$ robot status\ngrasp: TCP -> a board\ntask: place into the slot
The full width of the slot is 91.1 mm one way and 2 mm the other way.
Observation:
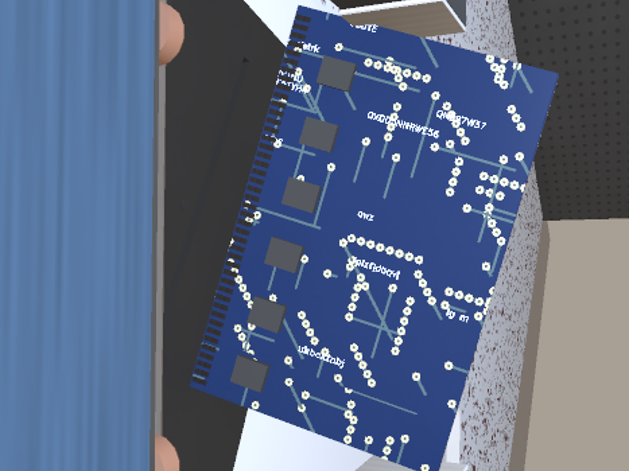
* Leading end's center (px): (245, 198)
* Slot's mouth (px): (197, 212)
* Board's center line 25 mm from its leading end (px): (344, 229)
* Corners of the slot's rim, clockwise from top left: (242, 62), (247, 67), (139, 407), (130, 407)
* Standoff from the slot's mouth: 14.2 mm
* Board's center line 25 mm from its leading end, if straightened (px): (342, 193)
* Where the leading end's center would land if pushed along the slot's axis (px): (194, 200)
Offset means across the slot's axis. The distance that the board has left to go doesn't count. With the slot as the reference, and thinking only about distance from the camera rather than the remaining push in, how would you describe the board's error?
Closer to the camera than the target
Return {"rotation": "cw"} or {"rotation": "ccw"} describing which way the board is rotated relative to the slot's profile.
{"rotation": "ccw"}
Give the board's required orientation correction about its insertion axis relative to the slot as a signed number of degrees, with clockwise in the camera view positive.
20°
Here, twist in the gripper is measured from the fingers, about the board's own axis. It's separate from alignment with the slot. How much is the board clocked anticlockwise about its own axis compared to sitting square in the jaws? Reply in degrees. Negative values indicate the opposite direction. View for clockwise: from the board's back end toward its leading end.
1
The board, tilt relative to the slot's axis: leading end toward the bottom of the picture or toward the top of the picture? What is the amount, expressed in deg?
19° up
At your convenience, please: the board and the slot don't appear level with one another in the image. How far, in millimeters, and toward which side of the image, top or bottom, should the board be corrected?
Toward the bottom, 2.9 mm
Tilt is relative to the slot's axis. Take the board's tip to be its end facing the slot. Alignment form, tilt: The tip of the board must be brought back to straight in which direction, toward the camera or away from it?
The tip must be brought back 4° away from the camera.
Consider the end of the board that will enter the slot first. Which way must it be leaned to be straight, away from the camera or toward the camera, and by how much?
Away from the camera, 4°
